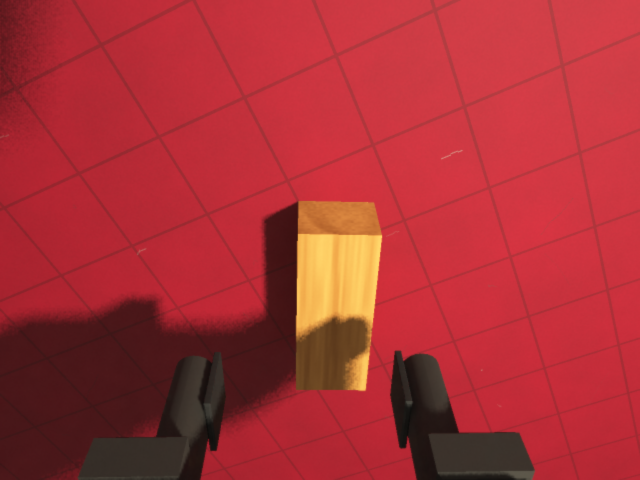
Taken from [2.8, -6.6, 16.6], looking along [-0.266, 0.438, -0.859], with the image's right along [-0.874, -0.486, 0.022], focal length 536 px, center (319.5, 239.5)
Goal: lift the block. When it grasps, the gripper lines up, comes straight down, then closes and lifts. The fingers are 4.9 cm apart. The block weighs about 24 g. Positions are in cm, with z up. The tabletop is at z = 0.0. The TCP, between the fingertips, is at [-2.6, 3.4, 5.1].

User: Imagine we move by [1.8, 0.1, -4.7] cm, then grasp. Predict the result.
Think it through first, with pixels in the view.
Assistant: Open fingertips: [193, 262] and [330, 262]
Their height above the table: 0.4 cm
Way in: a finger hits the block at [336, 312].
Answer: A finger hits the block on the way in.

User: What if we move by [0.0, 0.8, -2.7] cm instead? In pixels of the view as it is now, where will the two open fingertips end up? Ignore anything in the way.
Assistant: [224, 332] and [367, 330]

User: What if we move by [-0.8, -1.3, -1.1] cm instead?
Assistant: [270, 330] and [432, 328]

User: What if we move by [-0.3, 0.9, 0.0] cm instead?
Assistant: [221, 398] and [384, 396]

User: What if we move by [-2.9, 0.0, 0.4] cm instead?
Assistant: [312, 417] and [476, 415]

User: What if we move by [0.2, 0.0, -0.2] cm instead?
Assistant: [218, 368] and [385, 366]

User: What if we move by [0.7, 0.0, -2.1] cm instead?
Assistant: [212, 319] and [365, 318]

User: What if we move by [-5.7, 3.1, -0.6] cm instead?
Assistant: [338, 472] and [476, 470]

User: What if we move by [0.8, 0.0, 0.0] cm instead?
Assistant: [197, 364] and [368, 363]
